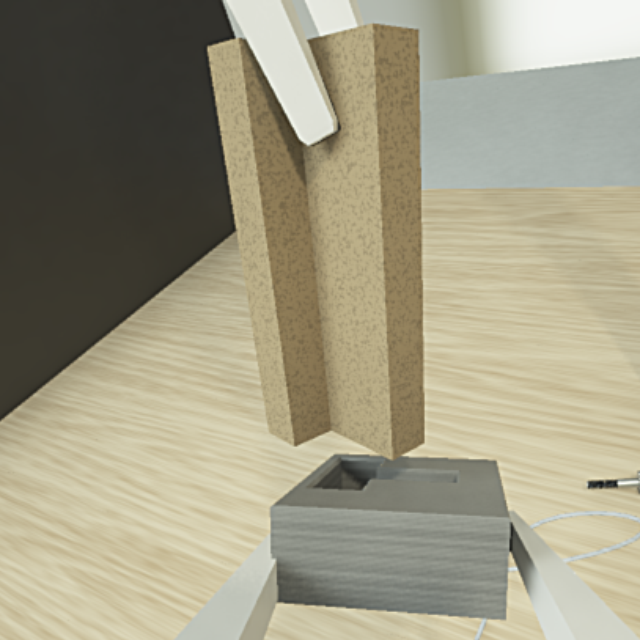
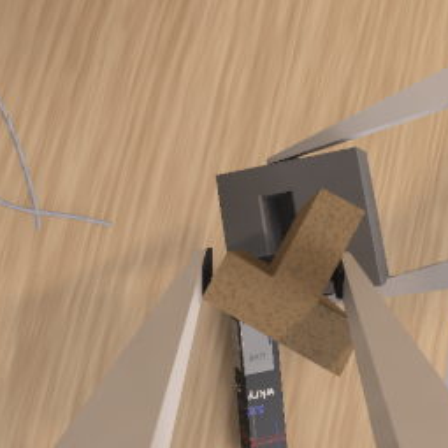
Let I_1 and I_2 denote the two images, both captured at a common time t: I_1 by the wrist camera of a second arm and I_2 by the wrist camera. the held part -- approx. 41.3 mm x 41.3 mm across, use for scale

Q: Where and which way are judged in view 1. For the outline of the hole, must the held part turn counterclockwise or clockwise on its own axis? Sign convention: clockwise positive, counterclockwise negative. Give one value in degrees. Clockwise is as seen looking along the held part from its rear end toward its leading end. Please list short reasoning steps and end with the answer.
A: Across its leading end, its midline runs from x=308, y=454 to x=407, y=408
Matched to the hole, that would run from x=348, y=464 to x=372, y=401
So it's rolled about 38° clockwise
Answer: -38

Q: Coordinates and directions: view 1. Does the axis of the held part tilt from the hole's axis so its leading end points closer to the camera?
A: no

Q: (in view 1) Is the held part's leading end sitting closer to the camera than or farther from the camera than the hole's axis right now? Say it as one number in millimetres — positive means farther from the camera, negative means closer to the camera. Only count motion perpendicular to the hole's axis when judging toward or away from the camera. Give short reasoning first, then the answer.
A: View 1: leading end at x=361, y=429, hole at x=391, y=473
View 2: leading end at x=291, y=258, hole at x=282, y=239
Let g be the gap along the axis, d the offset away from view 1's camera, and s the offset to the right in view 1
s ≈ -9.6 mm
In view 1 it looks 13.5 mm out along the axis: 0.97 g + 0.24 d + 0.01 s = 13.5
In view 2 it looks -2.5 mm out along the axis: 0.29 g + 0.94 d + 0.18 s = -2.5
Solving: g = 15.4 mm, d = -5.6 mm
Answer: -5.6
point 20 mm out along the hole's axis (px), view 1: x=392, y=412
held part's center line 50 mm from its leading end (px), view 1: x=349, y=266
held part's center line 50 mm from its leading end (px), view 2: x=297, y=261
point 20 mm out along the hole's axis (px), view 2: x=269, y=241
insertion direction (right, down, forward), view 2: [0.31, 0.10, 0.95]
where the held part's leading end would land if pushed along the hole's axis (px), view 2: x=300, y=256
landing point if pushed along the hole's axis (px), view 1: x=361, y=477
